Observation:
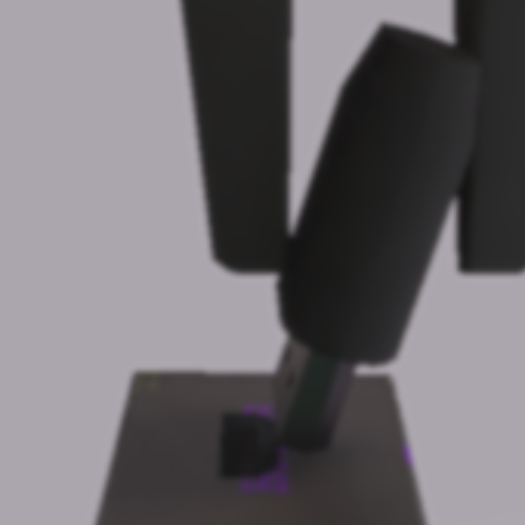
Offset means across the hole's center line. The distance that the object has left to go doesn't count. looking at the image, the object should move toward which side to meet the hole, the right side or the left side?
the left side
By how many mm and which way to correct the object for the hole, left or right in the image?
4.2 mm left
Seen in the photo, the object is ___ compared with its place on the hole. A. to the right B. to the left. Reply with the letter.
A
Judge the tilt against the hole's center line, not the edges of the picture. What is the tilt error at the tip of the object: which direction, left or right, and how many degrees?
Left, 17°
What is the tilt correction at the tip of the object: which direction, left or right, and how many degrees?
Right, 17°
